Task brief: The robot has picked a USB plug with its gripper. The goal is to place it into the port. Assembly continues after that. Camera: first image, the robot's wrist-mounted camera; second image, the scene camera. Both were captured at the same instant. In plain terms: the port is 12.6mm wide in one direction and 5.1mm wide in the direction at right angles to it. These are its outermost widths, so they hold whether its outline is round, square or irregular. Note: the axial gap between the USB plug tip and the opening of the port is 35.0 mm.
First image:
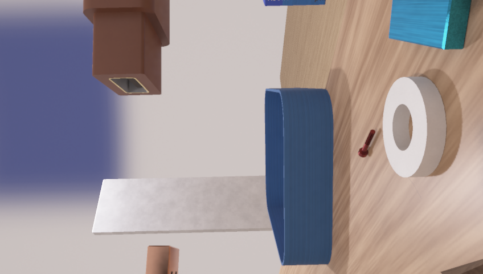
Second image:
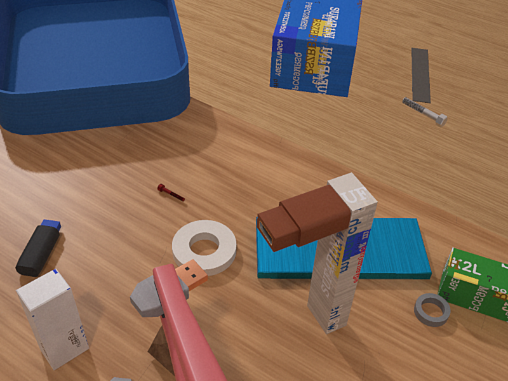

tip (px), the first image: (164, 247)
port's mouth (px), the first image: (130, 85)
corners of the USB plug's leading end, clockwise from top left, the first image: (147, 245), (170, 245), (179, 248), (159, 248)
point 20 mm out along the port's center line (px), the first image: (129, 175)
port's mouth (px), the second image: (265, 232)
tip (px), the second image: (200, 269)
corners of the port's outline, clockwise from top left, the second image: (260, 220), (272, 238), (271, 245), (259, 227)
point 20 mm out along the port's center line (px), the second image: (228, 246)
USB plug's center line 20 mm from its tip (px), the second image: (164, 290)
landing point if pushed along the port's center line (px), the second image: (266, 244)
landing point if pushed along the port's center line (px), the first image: (164, 83)
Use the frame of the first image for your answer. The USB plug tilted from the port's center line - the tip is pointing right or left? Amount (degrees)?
4 degrees right
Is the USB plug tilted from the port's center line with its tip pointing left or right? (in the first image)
right
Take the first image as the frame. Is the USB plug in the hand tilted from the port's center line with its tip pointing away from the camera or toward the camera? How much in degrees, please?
12 degrees away
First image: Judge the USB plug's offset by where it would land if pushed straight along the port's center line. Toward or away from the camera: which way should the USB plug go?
Away from the camera
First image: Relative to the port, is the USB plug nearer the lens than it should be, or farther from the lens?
Nearer
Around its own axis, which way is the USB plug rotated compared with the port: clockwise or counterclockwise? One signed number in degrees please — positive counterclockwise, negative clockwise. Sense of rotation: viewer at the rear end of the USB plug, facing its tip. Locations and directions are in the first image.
0
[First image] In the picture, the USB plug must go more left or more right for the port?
More left
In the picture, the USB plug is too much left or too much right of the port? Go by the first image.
Too much right
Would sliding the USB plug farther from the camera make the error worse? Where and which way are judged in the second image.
Yes
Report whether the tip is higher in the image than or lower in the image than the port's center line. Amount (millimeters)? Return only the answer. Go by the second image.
5.5 mm lower
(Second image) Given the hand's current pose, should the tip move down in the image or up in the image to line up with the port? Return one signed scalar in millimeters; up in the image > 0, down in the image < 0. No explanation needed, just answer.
5.5
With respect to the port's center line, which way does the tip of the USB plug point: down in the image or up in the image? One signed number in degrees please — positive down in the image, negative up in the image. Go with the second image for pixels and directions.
-9
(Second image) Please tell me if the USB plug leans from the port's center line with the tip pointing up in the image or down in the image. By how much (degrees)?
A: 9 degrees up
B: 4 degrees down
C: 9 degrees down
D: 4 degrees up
A
